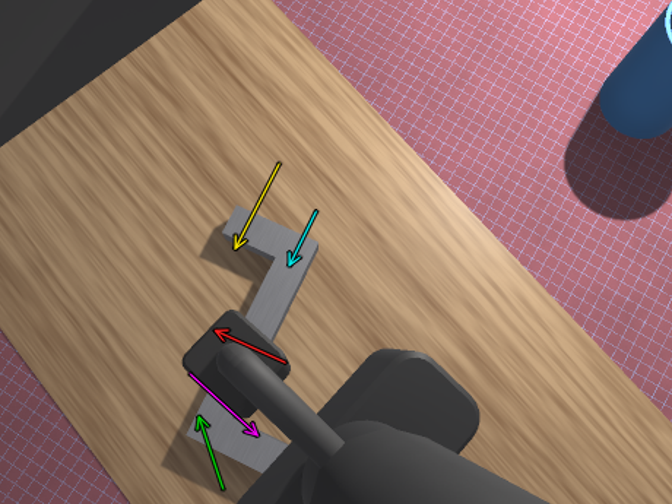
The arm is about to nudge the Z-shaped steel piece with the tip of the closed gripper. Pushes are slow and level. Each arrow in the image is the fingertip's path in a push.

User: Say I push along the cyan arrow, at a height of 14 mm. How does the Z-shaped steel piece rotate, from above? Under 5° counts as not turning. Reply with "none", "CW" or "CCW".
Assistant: none
